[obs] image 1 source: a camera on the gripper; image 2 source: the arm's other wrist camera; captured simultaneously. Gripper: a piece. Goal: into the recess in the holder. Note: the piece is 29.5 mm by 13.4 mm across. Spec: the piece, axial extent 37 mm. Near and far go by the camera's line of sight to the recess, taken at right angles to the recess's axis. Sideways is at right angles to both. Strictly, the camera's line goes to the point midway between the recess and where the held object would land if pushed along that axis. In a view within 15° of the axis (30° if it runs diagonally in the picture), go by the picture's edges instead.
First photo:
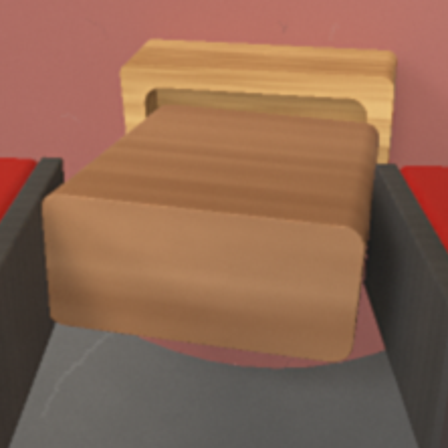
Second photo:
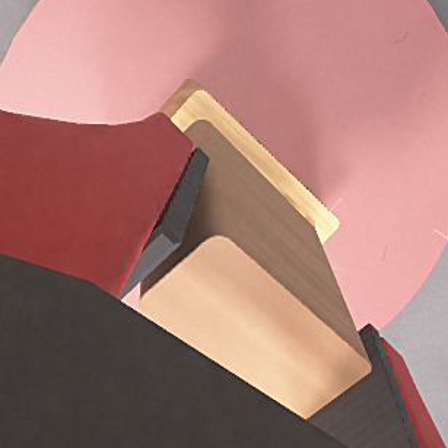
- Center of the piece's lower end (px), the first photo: (263, 163)
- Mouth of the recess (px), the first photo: (253, 142)
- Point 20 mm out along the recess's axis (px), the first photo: (221, 213)
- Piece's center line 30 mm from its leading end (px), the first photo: (212, 251)
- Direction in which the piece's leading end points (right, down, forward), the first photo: [0.18, -0.39, 0.90]
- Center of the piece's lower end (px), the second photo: (236, 204)
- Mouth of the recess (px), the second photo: (237, 203)
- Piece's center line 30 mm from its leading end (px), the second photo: (257, 308)
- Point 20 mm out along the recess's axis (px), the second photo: (265, 249)
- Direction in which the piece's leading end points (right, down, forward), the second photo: [-0.15, -0.57, 0.81]
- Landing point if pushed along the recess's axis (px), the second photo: (229, 193)
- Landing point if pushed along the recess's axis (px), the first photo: (270, 146)
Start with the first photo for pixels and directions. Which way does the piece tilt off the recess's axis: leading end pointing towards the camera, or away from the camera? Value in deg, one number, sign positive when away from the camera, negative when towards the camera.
9
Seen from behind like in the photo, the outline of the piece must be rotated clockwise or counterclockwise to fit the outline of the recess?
counterclockwise
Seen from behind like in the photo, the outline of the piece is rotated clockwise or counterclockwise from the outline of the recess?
clockwise
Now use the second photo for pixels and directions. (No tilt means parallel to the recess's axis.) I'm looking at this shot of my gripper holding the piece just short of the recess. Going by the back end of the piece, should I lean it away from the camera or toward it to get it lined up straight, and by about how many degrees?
Toward the camera, 2°
